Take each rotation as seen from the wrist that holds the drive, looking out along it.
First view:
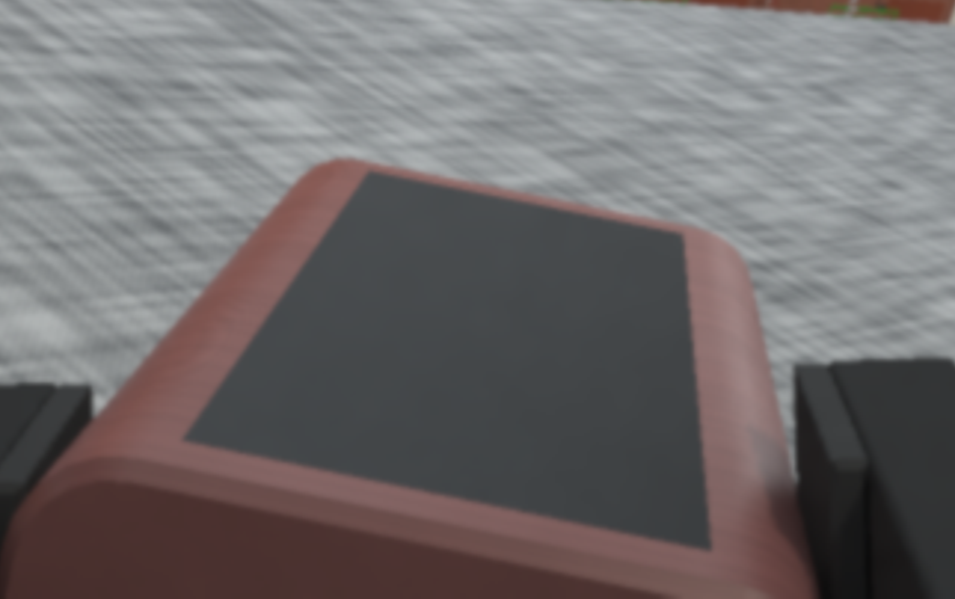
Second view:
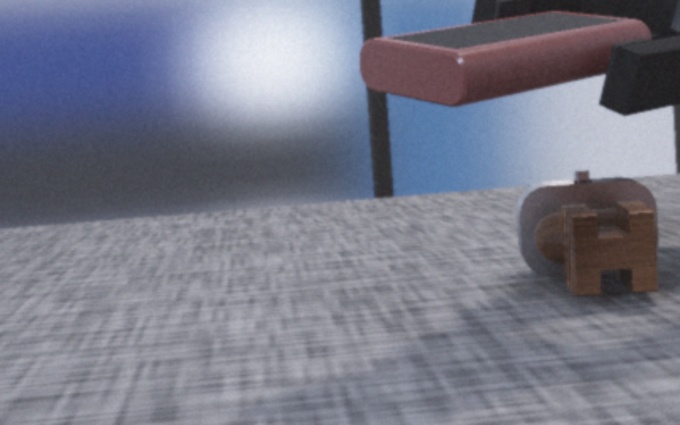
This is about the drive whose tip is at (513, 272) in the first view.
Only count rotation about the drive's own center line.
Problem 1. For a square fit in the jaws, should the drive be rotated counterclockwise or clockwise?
counterclockwise
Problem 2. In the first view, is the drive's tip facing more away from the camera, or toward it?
away
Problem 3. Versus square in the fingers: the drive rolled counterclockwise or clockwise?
clockwise
